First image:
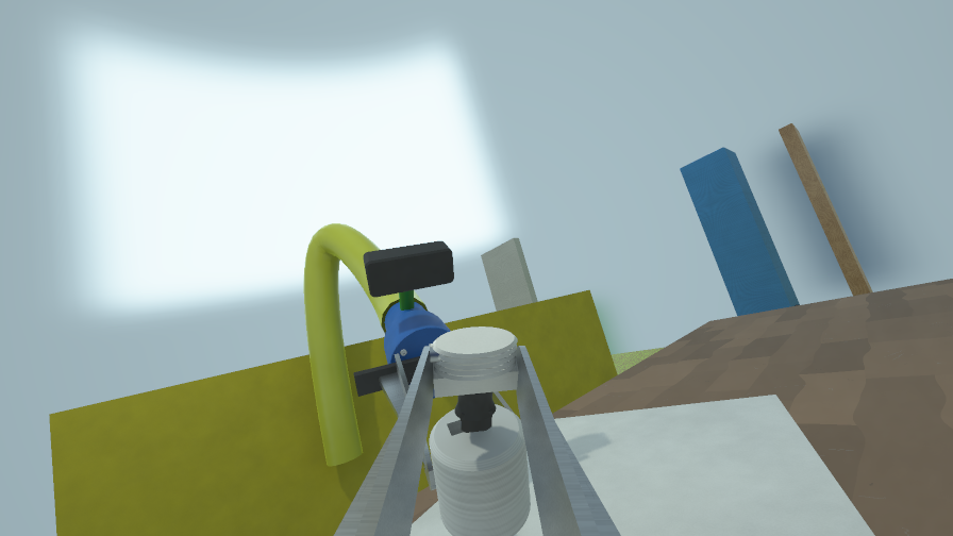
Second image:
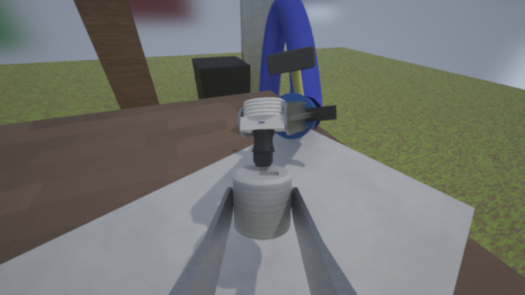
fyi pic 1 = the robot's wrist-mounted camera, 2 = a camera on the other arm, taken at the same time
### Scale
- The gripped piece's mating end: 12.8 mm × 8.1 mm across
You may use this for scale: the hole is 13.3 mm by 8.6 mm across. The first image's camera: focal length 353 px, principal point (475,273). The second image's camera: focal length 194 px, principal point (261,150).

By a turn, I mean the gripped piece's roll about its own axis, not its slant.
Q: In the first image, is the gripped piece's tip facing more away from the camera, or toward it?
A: Away
